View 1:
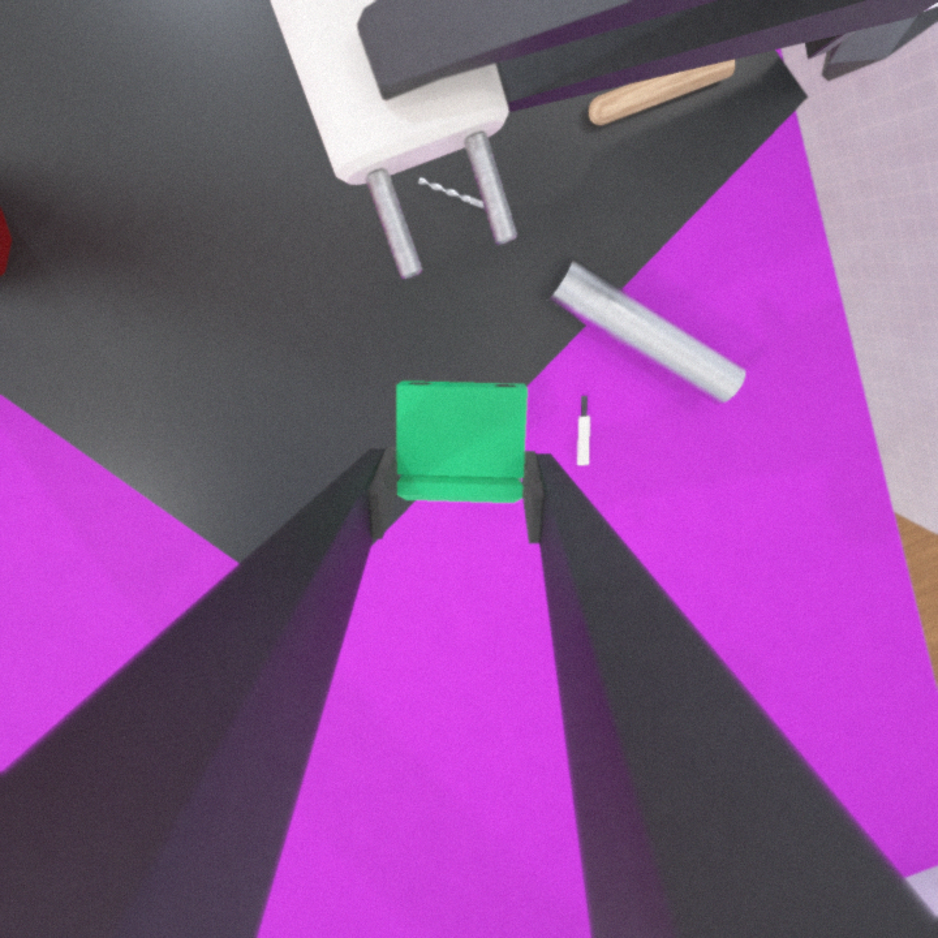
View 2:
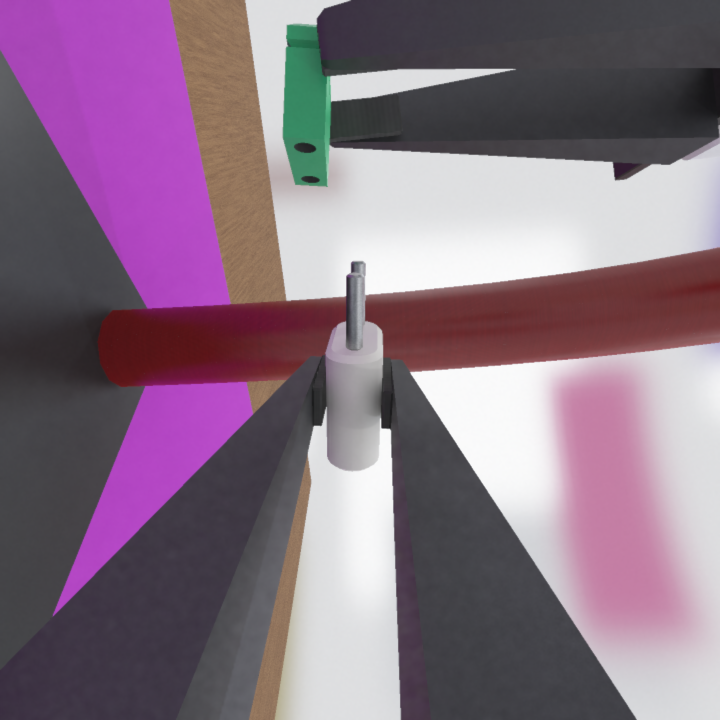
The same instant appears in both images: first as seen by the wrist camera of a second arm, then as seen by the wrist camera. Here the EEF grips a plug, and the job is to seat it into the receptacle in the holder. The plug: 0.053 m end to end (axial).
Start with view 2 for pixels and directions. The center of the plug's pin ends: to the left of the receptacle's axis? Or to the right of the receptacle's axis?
Right

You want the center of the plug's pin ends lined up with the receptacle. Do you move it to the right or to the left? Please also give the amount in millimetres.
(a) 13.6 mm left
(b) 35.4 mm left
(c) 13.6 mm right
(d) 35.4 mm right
a
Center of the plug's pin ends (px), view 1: (459, 258)
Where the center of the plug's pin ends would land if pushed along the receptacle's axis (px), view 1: (457, 392)
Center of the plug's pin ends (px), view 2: (356, 267)

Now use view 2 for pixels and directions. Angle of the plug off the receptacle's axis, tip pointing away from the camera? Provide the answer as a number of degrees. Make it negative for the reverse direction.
-20

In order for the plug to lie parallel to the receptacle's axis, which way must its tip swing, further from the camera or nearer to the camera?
Further

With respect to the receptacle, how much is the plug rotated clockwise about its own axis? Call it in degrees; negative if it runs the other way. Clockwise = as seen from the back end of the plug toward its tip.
-4
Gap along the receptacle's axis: 25.3 mm
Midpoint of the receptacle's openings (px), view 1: (462, 384)
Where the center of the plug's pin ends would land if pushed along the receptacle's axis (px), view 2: (360, 169)
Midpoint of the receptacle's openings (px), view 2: (308, 165)
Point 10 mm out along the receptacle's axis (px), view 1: (463, 339)
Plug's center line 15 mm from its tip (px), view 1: (432, 176)
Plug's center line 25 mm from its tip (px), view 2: (355, 356)
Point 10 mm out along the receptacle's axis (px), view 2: (306, 204)

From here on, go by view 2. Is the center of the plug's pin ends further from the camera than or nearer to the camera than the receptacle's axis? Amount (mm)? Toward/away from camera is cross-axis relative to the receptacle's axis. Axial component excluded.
0.3 mm further
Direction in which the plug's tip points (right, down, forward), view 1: [0.33, 0.91, 0.26]

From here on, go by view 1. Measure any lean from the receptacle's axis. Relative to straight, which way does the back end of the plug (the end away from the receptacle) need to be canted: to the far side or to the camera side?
Far side

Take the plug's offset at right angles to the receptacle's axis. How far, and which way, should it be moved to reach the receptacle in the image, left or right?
1.1 mm right
